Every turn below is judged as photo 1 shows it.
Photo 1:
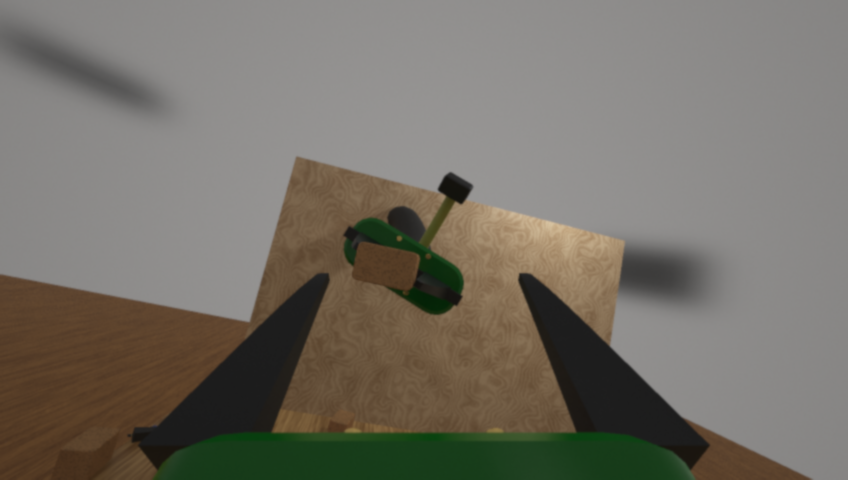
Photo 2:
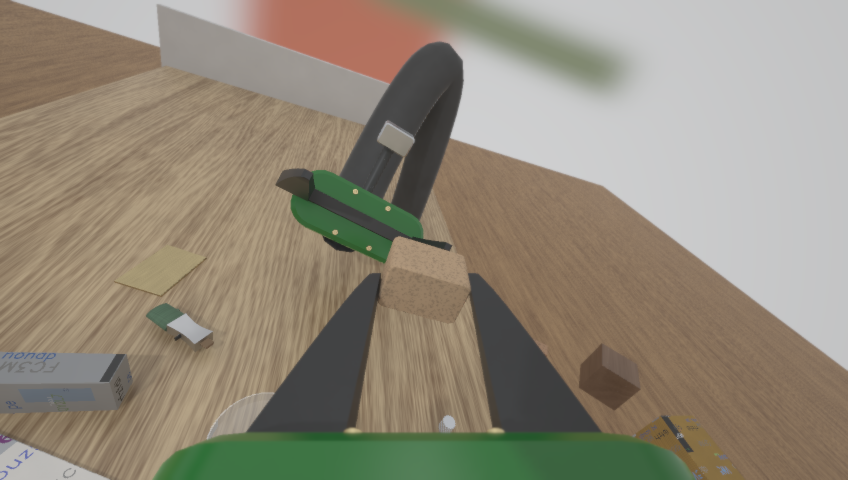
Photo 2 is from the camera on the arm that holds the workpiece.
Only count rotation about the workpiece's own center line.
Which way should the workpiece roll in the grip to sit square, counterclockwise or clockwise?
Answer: clockwise
